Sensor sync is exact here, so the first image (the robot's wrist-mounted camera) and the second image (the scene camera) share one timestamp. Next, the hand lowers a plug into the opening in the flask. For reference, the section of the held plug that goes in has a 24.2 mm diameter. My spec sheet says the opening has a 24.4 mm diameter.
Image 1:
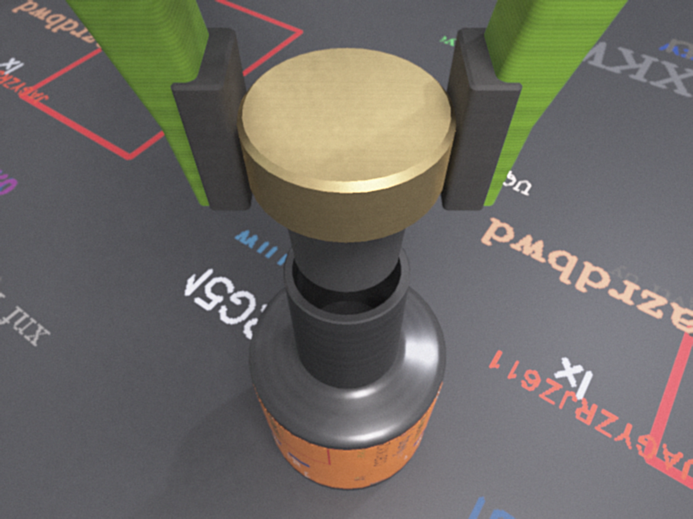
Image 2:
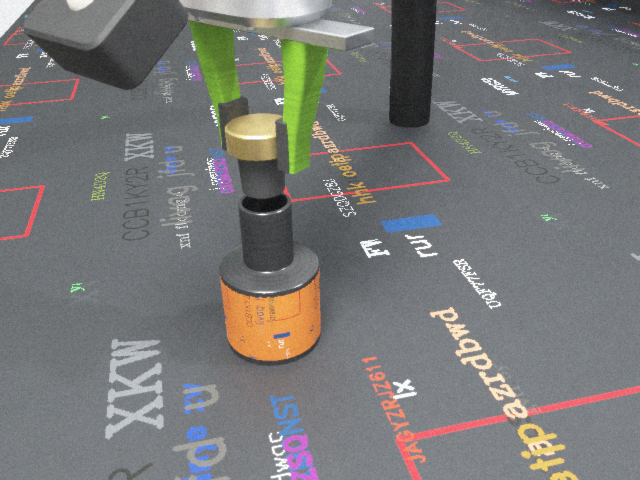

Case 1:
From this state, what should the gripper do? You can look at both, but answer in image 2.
It's lined up and straight, so slide it straight in.

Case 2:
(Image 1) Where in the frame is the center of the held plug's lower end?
(346, 246)

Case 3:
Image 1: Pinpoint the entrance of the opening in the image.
(346, 267)

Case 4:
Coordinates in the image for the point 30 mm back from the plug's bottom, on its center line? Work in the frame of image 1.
(346, 135)

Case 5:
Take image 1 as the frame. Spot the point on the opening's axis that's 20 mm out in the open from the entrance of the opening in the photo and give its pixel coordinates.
(346, 207)

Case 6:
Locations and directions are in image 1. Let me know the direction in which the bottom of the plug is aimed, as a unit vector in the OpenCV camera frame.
[0.00, 0.58, 0.81]

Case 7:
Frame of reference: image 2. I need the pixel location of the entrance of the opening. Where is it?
(264, 201)

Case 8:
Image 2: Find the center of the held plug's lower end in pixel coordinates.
(263, 188)

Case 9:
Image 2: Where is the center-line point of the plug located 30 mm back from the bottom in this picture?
(259, 135)

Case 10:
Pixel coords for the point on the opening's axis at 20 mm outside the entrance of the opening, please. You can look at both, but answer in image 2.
(262, 167)

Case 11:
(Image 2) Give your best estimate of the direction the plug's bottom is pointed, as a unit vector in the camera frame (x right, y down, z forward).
[0.03, 0.86, 0.51]

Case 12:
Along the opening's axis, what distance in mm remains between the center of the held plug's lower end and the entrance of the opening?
7.6 mm

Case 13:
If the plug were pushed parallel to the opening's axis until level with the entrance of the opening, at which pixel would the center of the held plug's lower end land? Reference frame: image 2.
(264, 201)

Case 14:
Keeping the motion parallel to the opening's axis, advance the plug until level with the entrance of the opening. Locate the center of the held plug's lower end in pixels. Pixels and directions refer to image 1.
(346, 267)
